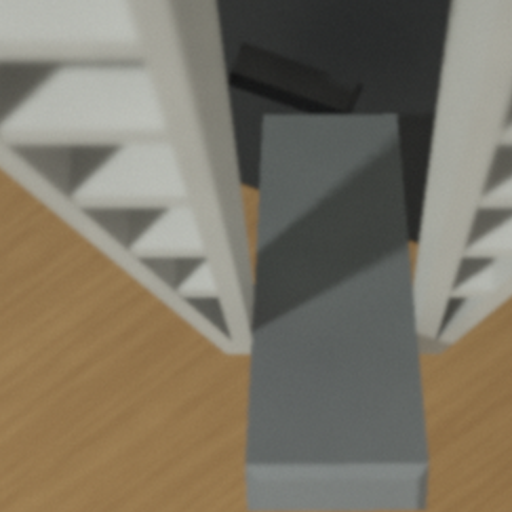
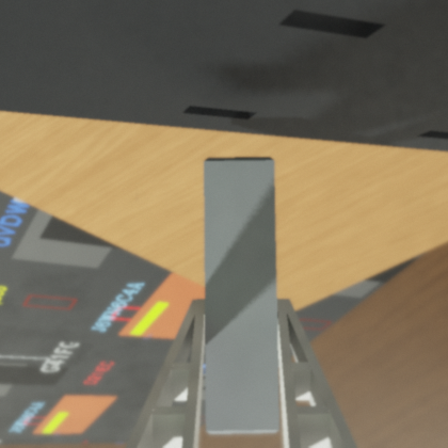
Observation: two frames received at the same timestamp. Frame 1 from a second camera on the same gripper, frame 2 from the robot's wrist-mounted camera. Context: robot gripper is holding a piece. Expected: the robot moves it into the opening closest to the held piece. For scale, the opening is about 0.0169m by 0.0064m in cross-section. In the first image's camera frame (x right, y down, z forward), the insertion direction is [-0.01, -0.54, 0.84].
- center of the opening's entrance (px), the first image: (295, 84)
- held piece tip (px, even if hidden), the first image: (329, 131)
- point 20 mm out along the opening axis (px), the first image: (292, 153)
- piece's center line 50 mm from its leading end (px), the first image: (335, 401)
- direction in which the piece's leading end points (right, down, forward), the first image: [-0.01, -0.62, 0.78]
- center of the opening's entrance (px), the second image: (219, 112)
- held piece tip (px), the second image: (239, 158)
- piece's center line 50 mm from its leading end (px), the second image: (241, 374)
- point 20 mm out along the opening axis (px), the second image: (219, 195)
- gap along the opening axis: 11 mm
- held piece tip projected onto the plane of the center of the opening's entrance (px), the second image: (238, 114)
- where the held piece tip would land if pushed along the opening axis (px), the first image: (329, 95)
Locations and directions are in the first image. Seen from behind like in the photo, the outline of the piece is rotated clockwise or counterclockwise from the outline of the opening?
counterclockwise
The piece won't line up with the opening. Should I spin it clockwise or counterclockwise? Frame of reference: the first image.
Spin it 21° clockwise.
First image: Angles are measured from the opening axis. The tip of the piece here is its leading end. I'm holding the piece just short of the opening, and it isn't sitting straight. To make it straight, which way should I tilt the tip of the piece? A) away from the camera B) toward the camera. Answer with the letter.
A
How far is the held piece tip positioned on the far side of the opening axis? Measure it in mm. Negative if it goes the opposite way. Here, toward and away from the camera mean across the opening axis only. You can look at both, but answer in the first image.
1
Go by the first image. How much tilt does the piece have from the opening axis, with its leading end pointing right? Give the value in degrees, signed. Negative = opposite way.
0
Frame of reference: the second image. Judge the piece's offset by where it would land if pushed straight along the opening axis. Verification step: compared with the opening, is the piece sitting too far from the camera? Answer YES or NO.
YES
